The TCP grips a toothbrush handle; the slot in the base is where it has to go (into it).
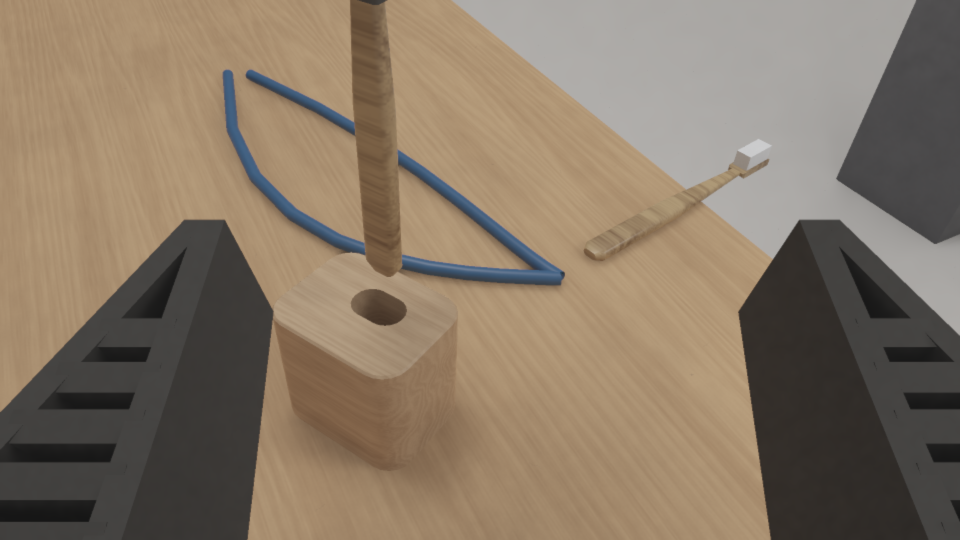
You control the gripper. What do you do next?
Shift the toothbrush handle 3 mm left. Then push it straight in.
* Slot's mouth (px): (378, 306)
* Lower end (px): (384, 270)
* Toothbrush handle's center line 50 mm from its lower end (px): (376, 138)
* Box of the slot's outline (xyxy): [350, 289, 406, 325]
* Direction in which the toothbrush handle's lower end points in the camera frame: [-0.04, 0.75, 0.66]
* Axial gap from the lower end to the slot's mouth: 16 mm
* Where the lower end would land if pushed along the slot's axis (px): (386, 305)
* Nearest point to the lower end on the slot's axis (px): (376, 271)
